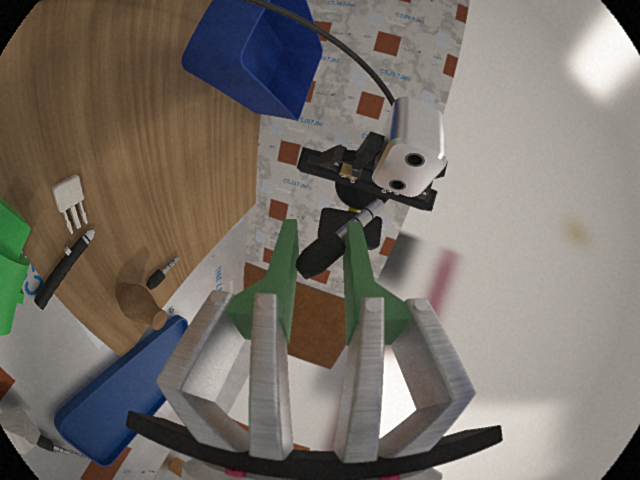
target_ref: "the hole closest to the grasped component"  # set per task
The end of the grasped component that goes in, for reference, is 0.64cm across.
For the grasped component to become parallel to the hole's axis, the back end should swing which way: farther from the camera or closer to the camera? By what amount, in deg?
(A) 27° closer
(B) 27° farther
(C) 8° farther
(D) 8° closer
C
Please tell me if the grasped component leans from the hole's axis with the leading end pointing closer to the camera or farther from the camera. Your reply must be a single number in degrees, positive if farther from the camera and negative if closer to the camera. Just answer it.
8
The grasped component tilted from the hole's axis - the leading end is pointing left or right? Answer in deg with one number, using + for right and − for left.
31
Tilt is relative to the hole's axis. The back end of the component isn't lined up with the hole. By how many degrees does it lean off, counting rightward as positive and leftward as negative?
-31°
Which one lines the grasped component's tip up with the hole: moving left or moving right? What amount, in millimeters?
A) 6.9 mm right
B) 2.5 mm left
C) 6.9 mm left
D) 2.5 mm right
A
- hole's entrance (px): x=397, y=184
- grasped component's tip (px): x=380, y=202
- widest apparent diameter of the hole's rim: 13 px
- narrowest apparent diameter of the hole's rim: 8 px
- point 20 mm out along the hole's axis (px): x=392, y=218
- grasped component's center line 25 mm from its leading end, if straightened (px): x=371, y=249
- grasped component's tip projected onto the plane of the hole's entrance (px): x=384, y=183
